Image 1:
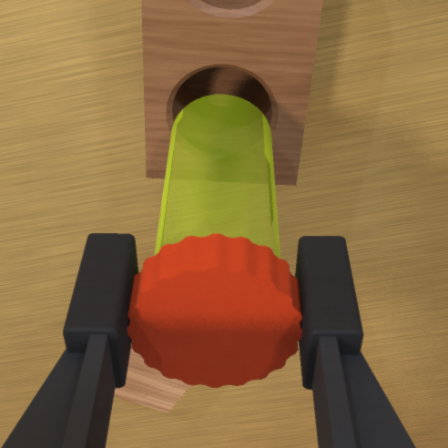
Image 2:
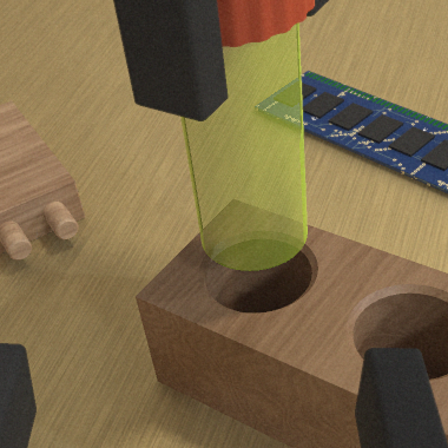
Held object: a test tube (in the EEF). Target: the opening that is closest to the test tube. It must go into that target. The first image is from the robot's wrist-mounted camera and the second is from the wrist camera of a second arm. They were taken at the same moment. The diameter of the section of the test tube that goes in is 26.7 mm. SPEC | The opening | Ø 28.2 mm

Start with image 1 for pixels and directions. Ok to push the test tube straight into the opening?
Yes. It's lined up and straight, so slide it straight in.
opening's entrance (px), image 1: (222, 115)
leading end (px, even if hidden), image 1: (221, 137)
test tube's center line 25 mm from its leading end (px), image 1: (219, 192)
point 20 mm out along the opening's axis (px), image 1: (220, 155)
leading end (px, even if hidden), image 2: (254, 237)
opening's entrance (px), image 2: (257, 270)
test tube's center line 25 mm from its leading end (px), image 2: (245, 154)
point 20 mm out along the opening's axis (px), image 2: (251, 209)
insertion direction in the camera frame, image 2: [0.10, 0.67, 0.74]
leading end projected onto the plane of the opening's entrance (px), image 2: (257, 270)
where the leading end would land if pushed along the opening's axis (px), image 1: (222, 115)
